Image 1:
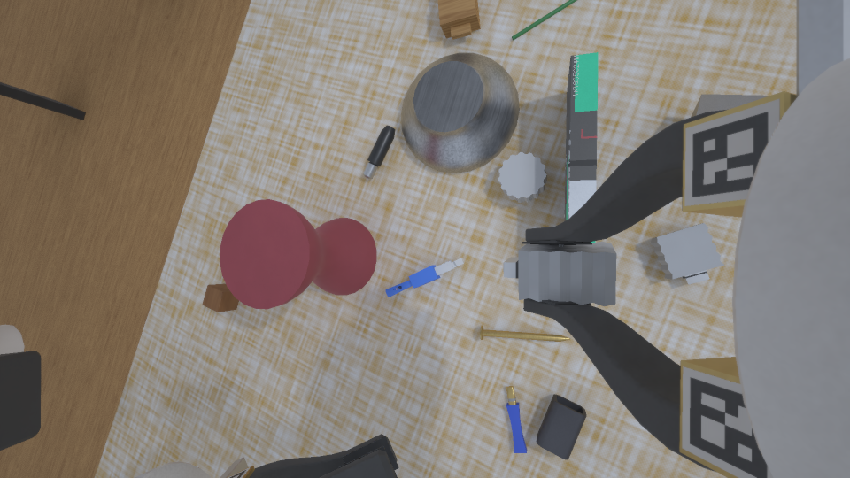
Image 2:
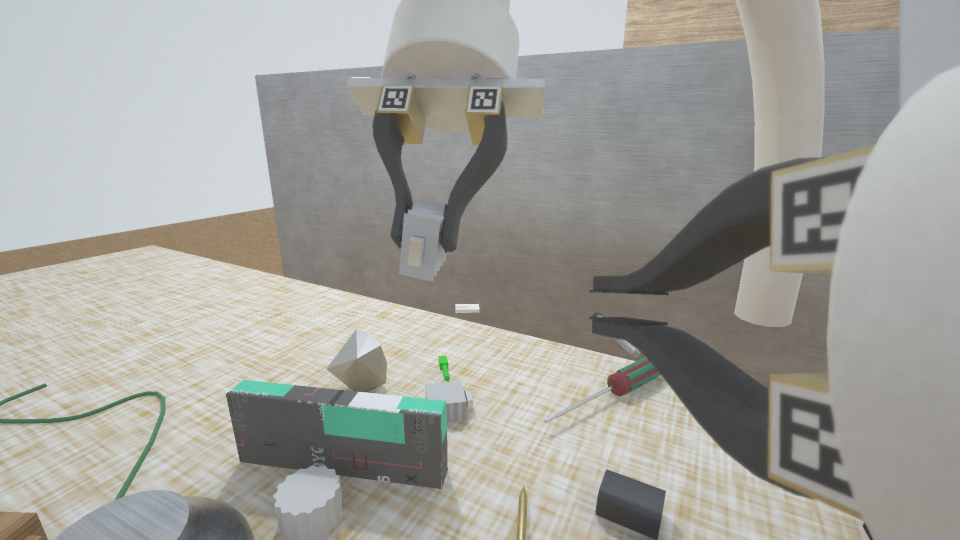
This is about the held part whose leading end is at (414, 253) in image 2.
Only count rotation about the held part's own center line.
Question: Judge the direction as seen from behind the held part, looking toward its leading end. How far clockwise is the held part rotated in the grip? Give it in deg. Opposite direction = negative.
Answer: -8.8
